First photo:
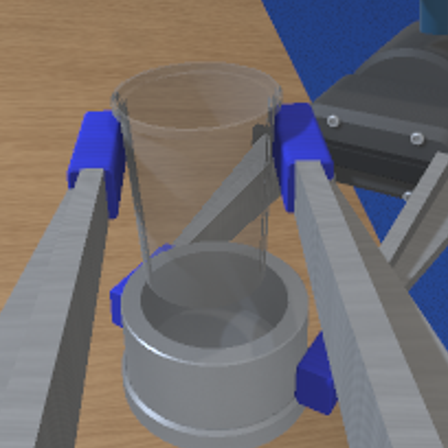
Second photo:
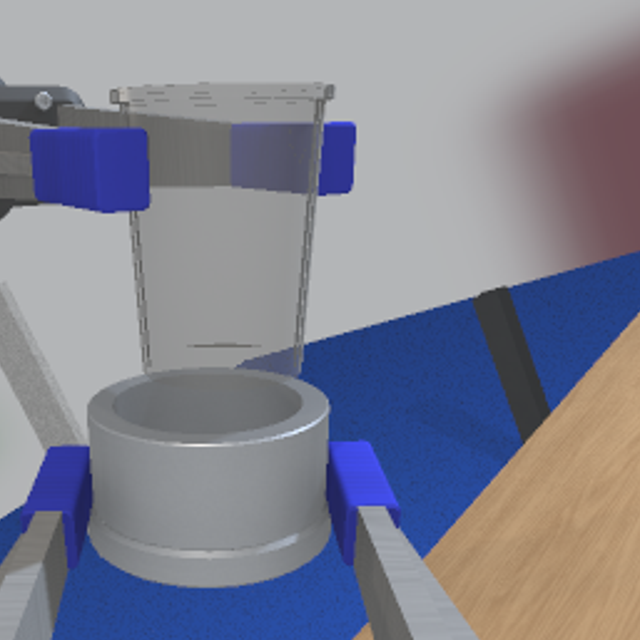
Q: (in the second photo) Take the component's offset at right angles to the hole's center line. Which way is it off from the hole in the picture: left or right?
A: Right
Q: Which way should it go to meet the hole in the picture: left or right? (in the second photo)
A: Left
